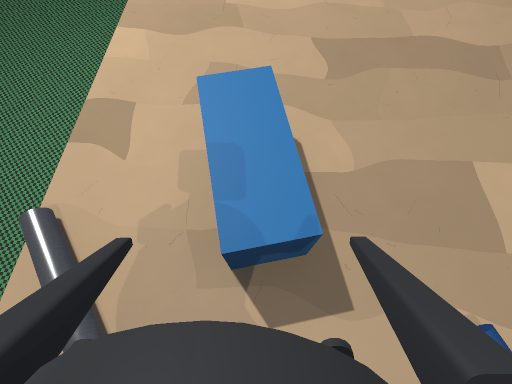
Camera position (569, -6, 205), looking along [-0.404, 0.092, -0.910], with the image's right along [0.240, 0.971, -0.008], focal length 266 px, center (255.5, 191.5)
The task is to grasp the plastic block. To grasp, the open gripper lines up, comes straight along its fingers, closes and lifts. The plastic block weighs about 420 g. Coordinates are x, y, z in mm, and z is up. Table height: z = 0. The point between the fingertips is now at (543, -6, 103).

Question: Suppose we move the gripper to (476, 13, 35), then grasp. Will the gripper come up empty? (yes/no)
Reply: no

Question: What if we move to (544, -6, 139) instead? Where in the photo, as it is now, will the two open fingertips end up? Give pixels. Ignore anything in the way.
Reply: (72, 212) and (395, 210)

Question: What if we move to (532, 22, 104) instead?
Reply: (198, 199) and (404, 198)

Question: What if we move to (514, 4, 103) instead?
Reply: (153, 172) and (347, 171)

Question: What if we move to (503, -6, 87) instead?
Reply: (142, 175) and (309, 173)
